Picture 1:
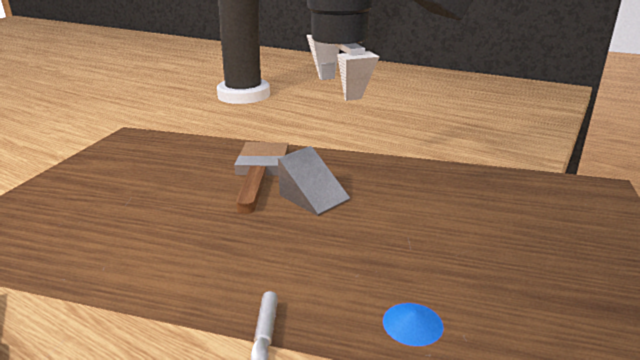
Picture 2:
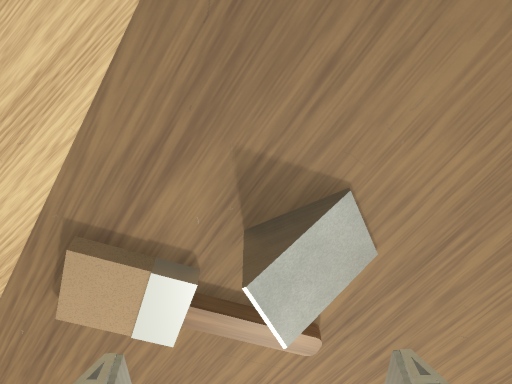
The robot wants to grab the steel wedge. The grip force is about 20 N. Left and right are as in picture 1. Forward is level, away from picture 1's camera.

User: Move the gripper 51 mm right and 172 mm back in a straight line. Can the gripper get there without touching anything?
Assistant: Yes.
